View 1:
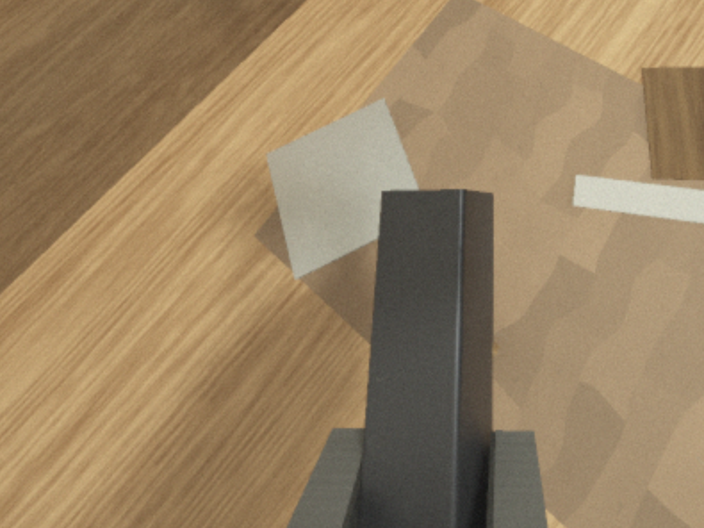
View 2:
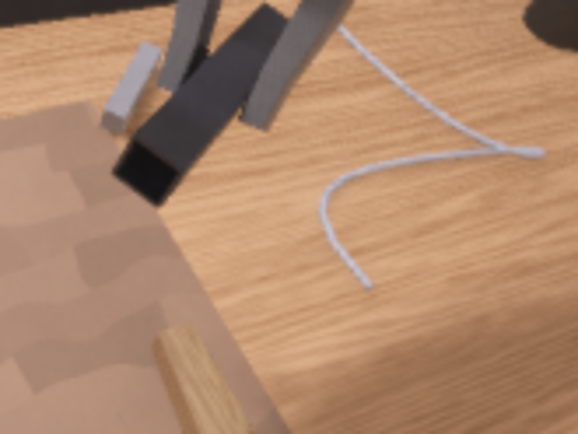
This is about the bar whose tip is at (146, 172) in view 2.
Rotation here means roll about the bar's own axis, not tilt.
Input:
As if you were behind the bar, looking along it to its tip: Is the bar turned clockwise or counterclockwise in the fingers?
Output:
Counterclockwise

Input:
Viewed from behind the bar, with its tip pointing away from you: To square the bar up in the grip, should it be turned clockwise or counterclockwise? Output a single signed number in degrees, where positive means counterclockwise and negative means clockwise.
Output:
-17

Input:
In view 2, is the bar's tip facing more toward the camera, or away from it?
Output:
Toward

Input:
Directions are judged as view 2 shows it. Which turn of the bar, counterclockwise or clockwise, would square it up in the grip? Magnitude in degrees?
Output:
Counterclockwise, 17 degrees
